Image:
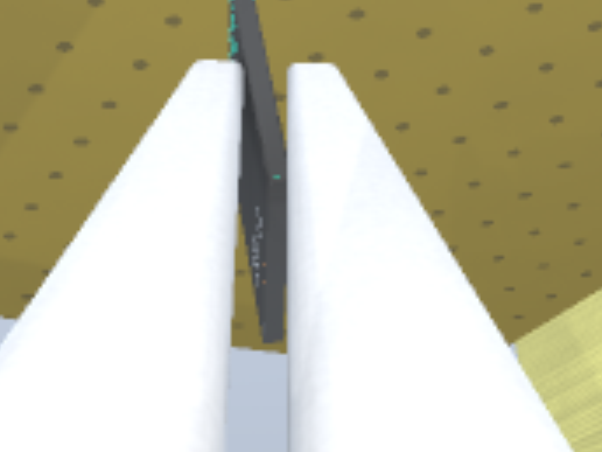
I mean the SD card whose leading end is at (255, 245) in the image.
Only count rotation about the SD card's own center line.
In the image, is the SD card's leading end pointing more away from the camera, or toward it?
away
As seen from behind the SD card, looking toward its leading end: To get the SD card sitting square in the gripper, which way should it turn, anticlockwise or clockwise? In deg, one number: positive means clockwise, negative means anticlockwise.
10
